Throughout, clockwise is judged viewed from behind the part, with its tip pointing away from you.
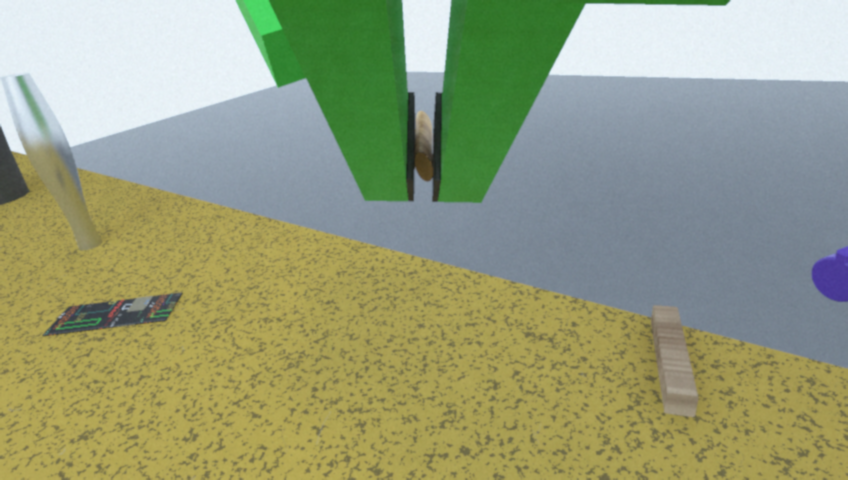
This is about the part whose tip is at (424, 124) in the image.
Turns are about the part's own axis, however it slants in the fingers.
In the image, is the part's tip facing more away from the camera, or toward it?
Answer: away

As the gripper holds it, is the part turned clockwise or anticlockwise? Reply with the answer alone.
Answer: anticlockwise

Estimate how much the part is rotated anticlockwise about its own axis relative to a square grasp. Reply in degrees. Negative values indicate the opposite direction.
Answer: 18
